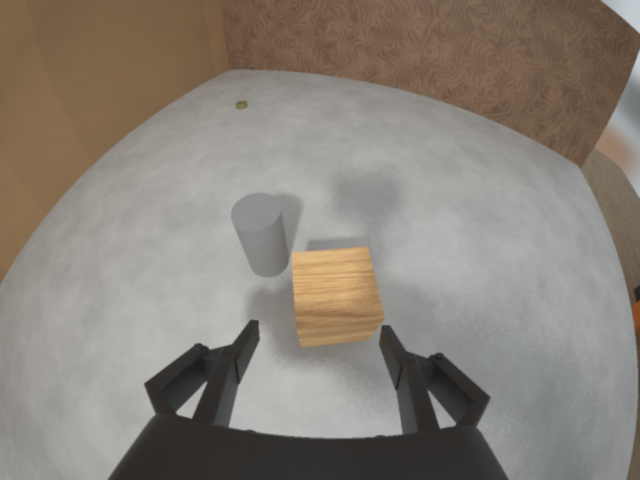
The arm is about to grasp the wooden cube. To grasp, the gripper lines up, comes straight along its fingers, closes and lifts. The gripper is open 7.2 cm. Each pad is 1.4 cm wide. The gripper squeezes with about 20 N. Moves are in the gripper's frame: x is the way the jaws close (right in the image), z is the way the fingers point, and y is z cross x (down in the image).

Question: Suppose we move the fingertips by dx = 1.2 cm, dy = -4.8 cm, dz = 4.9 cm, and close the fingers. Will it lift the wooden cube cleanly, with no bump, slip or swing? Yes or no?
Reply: No
